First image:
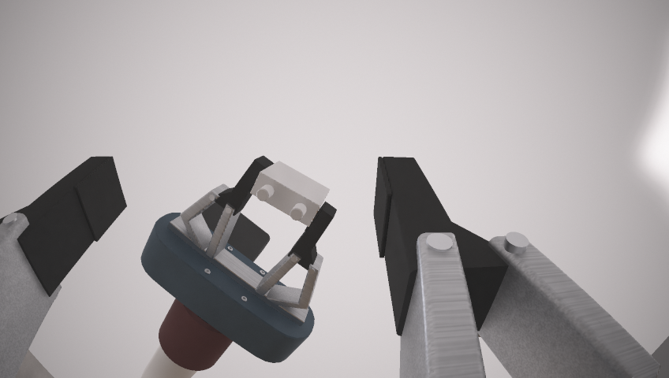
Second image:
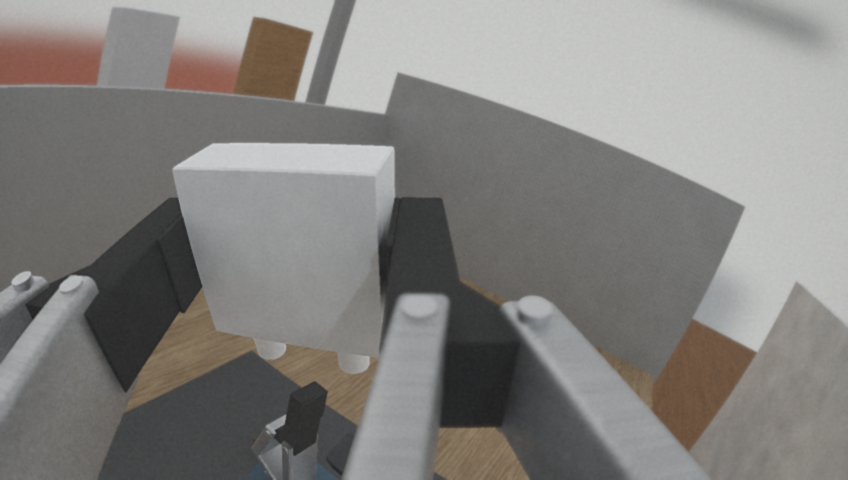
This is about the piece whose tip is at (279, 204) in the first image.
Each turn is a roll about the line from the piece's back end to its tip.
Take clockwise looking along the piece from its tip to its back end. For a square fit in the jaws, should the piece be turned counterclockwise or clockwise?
clockwise
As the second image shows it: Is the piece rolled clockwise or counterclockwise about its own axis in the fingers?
clockwise
